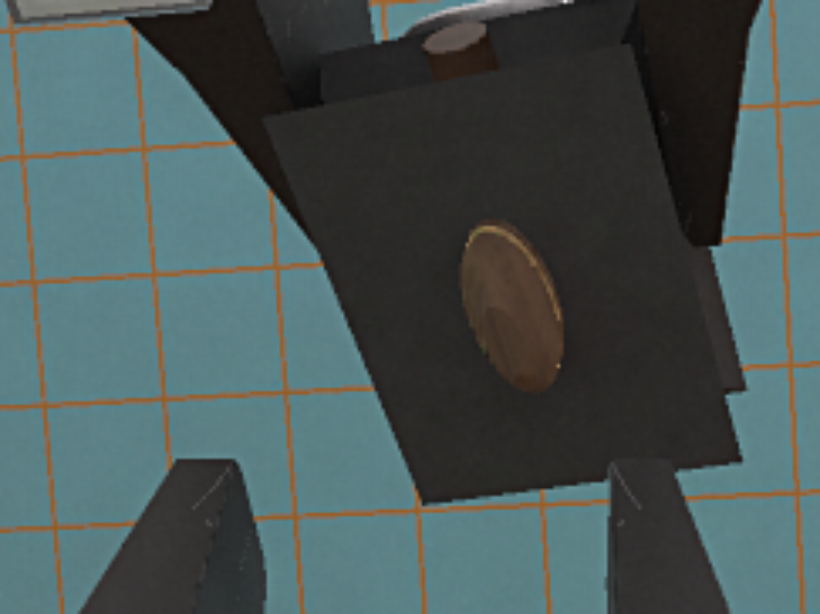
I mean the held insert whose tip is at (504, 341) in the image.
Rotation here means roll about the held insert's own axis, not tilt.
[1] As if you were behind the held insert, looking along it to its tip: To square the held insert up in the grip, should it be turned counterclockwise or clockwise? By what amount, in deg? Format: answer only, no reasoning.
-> 7° counterclockwise
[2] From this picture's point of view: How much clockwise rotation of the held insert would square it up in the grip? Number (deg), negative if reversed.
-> 7
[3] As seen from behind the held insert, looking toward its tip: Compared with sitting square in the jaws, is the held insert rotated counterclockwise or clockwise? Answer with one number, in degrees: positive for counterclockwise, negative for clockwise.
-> -7
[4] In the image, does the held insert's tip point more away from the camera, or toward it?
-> toward
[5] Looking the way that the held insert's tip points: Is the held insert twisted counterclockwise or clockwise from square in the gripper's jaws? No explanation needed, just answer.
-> clockwise
